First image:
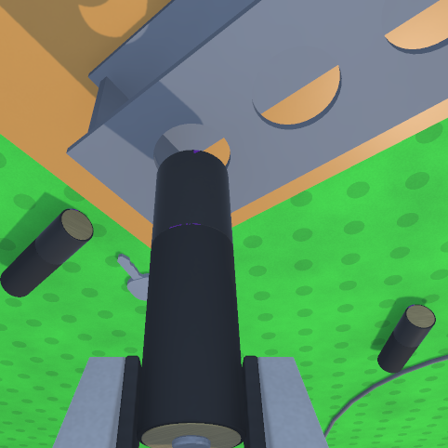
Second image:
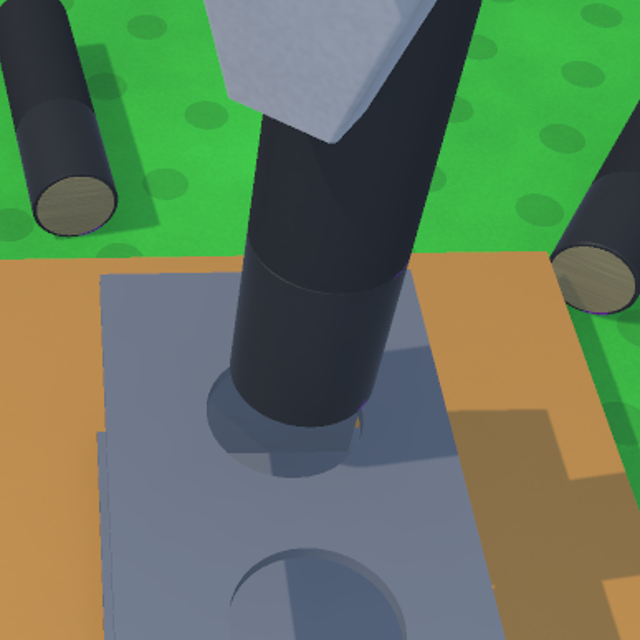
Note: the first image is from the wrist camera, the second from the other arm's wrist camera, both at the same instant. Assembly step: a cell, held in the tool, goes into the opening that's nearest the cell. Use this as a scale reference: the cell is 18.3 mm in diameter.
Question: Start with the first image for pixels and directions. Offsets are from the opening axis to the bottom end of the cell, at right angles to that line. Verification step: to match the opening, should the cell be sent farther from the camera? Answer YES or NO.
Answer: YES
